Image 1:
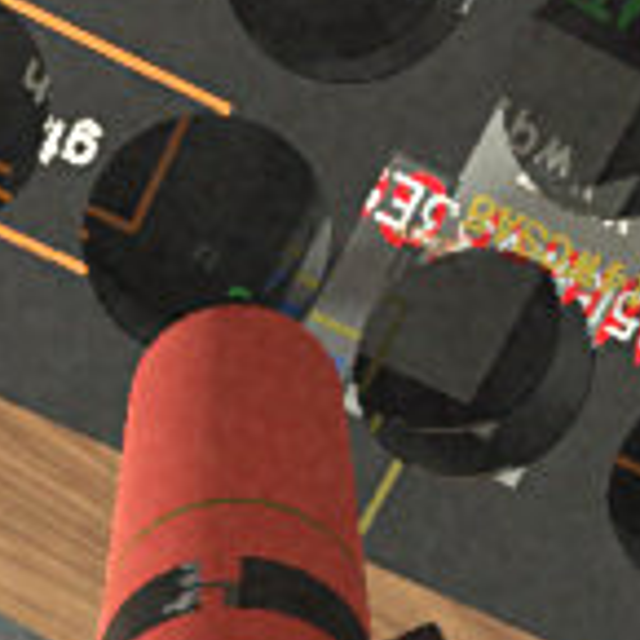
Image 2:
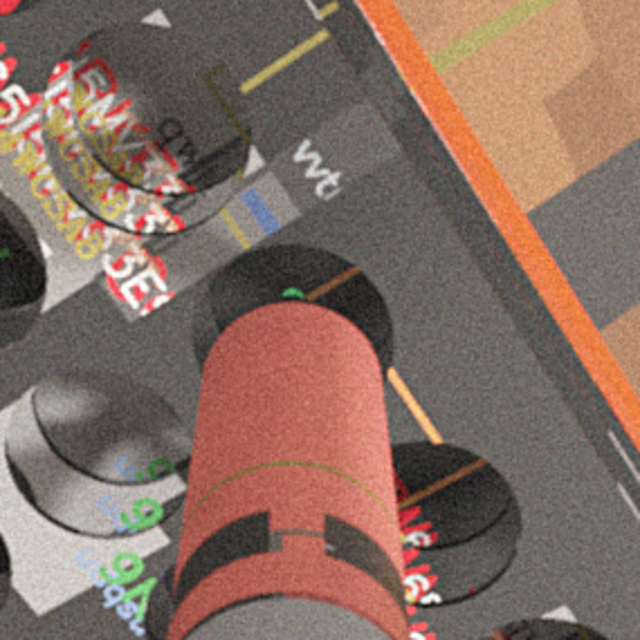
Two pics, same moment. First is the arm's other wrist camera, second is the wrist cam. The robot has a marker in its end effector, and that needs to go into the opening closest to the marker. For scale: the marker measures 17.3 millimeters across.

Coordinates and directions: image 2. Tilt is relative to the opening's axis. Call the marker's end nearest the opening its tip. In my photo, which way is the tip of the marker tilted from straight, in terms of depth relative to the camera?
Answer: Away from the camera
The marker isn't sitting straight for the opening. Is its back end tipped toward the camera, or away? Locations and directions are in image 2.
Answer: Toward
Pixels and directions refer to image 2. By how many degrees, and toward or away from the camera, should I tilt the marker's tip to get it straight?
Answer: 3.1 degrees, toward the camera.
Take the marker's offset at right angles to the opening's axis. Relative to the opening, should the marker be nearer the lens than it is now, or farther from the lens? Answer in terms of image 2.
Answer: Farther
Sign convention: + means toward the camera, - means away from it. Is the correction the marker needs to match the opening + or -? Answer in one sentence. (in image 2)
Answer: The correction is -.
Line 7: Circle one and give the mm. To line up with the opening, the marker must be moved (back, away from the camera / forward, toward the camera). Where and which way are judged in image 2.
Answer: Back, away from the camera, 5.7 mm
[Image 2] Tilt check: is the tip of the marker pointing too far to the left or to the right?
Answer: left
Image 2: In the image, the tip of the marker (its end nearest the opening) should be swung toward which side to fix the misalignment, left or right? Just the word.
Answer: right
